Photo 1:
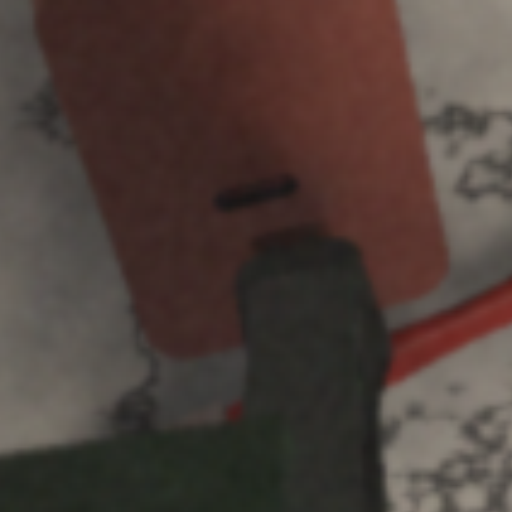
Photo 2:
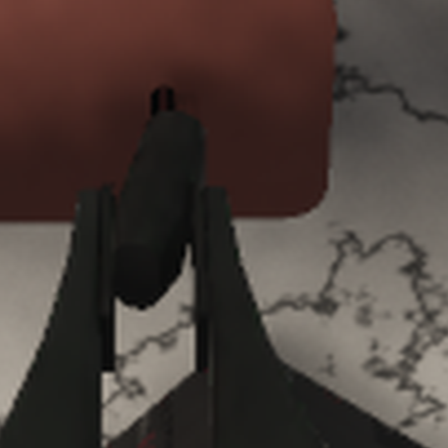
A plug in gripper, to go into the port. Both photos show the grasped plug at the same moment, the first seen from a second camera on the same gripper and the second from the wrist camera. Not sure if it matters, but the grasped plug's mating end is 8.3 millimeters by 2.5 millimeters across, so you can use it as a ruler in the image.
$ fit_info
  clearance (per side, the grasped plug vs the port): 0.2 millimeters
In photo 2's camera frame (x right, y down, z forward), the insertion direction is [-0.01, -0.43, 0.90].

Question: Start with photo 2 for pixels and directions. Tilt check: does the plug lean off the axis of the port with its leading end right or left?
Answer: Right

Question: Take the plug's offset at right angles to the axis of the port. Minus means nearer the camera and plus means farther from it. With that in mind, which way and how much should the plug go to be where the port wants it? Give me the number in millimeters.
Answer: +2.0 mm

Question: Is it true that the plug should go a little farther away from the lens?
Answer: Yes

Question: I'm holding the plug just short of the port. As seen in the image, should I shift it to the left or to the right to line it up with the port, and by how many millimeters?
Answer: To the left, 2.8 mm

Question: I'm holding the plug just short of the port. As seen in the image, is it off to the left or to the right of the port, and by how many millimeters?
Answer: To the right, 2.8 mm
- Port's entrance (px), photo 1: (256, 193)
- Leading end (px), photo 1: (289, 237)
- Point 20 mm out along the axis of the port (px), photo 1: (286, 336)
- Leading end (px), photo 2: (188, 122)
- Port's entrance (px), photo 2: (163, 117)
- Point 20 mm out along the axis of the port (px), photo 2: (166, 221)
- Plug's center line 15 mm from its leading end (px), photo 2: (162, 198)
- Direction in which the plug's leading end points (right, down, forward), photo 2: [0.20, -0.41, 0.89]
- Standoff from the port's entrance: 4.4 mm
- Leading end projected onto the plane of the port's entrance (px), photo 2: (187, 101)
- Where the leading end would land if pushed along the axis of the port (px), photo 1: (282, 208)

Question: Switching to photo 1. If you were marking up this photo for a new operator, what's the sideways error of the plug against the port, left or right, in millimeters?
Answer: Right, 2.2 mm

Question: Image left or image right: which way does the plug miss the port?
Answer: Image right
